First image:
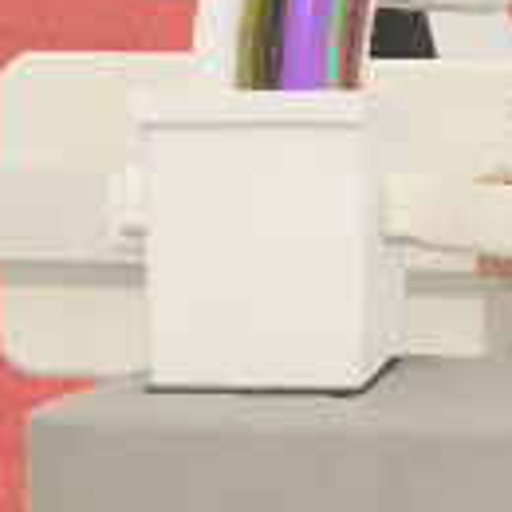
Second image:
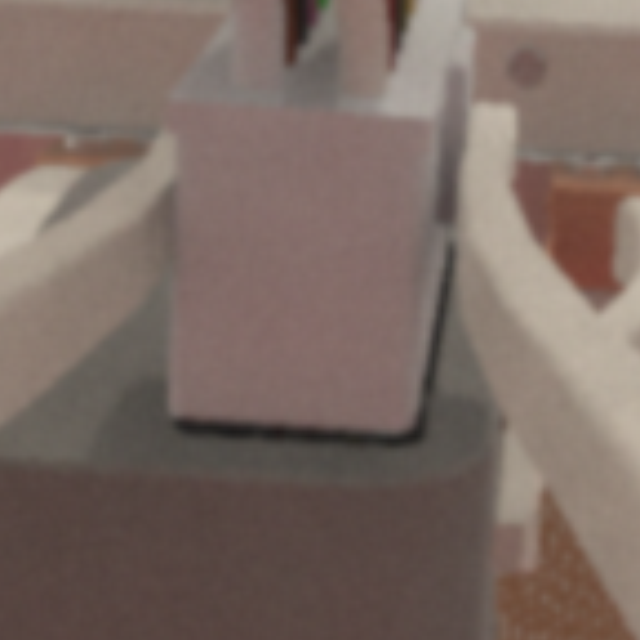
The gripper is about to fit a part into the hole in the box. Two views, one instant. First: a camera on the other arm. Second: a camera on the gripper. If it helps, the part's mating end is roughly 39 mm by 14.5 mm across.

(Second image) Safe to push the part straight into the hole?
No. Move the part 0.5 mm right and 1.1 mm away from the camera. Then guide it straight in.
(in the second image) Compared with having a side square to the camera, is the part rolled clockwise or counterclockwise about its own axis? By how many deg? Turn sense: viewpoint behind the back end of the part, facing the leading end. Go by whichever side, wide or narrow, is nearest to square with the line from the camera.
clockwise, 5°
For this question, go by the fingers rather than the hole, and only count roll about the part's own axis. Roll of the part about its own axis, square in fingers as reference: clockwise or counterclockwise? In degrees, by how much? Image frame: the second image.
0°
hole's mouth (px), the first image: [284, 373]
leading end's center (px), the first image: [291, 362]
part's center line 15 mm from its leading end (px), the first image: [288, 159]
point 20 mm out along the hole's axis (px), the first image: [285, 99]
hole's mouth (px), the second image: [331, 325]
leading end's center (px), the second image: [323, 320]
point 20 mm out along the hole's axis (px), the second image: [339, 31]
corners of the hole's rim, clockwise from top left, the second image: [259, 228], [458, 239], [423, 448], [169, 434]
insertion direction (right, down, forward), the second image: [-0.05, 0.96, 0.27]
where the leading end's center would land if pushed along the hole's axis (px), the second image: [323, 330]
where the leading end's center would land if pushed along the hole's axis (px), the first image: [291, 372]
